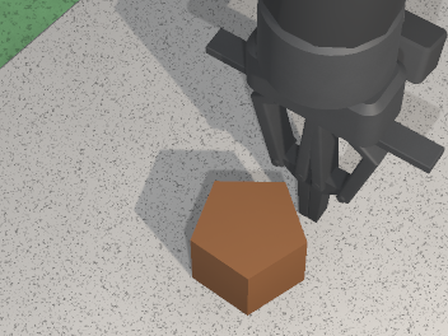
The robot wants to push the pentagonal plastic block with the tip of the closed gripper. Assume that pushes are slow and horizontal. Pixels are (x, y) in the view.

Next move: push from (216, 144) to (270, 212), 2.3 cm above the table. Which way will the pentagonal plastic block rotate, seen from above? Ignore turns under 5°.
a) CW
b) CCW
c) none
a
